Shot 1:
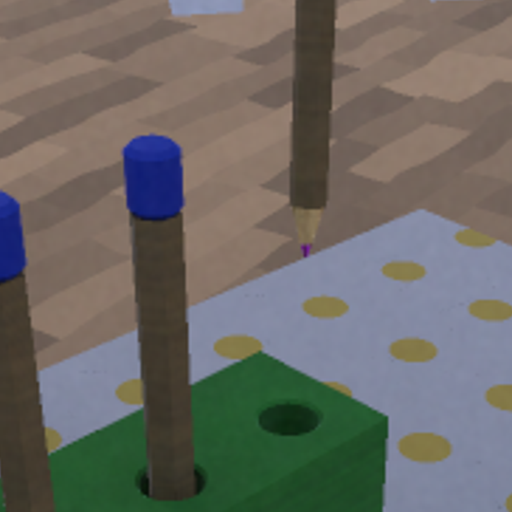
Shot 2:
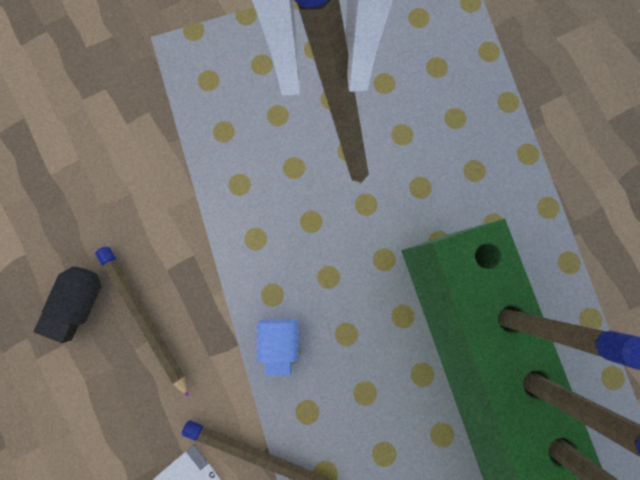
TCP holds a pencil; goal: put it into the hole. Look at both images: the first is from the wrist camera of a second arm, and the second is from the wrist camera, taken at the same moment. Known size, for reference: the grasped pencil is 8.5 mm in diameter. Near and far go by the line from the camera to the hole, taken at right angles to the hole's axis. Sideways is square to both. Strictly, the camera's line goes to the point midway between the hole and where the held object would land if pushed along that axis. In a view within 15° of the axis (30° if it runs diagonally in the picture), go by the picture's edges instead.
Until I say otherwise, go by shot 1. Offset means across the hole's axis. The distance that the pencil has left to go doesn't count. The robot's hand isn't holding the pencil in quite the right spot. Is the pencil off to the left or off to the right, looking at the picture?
It's off to the right.
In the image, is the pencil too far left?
No
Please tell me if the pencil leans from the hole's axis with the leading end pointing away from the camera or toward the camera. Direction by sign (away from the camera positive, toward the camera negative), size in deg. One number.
-14
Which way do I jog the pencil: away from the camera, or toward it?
toward
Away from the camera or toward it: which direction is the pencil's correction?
Toward the camera.
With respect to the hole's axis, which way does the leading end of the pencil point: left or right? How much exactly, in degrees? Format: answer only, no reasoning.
Left, 2°
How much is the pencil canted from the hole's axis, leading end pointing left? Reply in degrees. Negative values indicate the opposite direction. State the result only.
2
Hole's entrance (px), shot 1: x=288, y=416
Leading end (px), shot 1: x=305, y=256
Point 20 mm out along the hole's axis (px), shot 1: x=289, y=319
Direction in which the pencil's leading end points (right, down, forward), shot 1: [-0.05, 0.90, 0.43]
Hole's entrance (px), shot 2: x=488, y=256
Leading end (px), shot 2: x=361, y=183
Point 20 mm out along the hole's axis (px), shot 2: x=514, y=254
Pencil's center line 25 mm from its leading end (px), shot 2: x=355, y=157
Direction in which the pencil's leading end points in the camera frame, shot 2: [0.20, 0.22, 0.95]
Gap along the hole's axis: 1.2 mm
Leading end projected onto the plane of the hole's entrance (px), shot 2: x=360, y=183
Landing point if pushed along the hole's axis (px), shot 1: x=305, y=261
